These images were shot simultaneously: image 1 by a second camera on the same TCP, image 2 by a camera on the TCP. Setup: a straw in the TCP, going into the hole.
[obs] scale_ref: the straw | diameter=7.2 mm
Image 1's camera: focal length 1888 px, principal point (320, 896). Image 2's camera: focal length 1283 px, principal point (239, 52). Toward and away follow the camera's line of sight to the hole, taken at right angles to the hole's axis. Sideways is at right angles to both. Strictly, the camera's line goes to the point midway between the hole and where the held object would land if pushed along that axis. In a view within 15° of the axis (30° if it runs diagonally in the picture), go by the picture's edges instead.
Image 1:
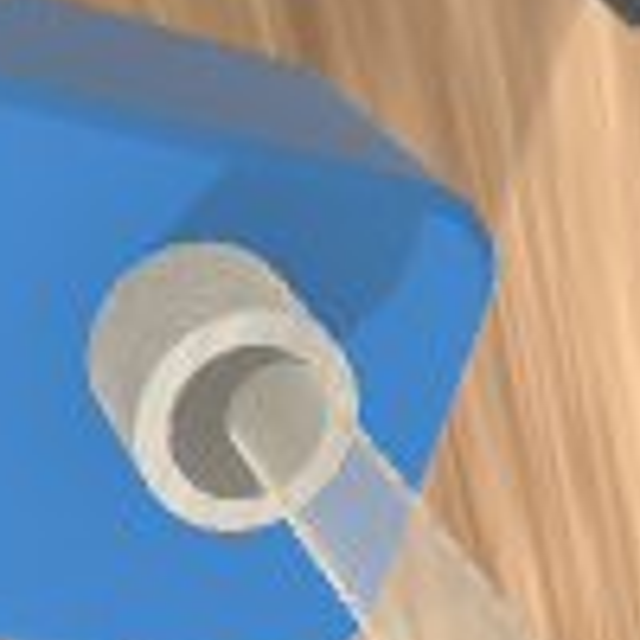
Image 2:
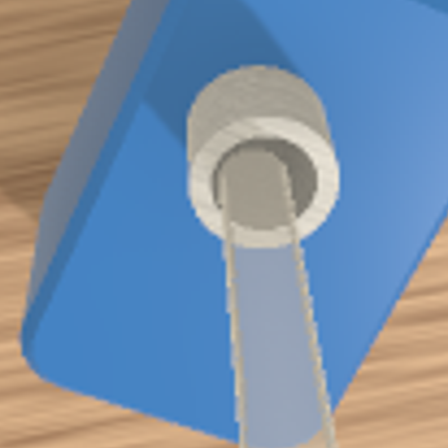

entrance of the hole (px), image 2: (264, 184)
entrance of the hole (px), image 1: (248, 424)
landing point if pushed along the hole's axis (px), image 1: (269, 401)
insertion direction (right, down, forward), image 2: [-0.05, -0.40, 0.91]
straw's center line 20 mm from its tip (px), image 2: (267, 289)
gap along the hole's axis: 2 mm
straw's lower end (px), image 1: (278, 413)
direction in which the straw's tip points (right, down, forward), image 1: [-0.34, -0.61, 0.72]
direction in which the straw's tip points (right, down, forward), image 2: [-0.05, -0.40, 0.91]
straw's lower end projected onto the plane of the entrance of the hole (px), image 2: (252, 170)
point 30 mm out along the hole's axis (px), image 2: (289, 359)
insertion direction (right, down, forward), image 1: [-0.34, -0.61, 0.72]
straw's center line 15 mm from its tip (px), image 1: (356, 516)
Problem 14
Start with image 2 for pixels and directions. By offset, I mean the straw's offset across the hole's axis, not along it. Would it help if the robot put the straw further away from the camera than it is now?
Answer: Yes
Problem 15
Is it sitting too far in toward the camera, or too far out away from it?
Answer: Too far in toward the camera
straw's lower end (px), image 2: (253, 179)
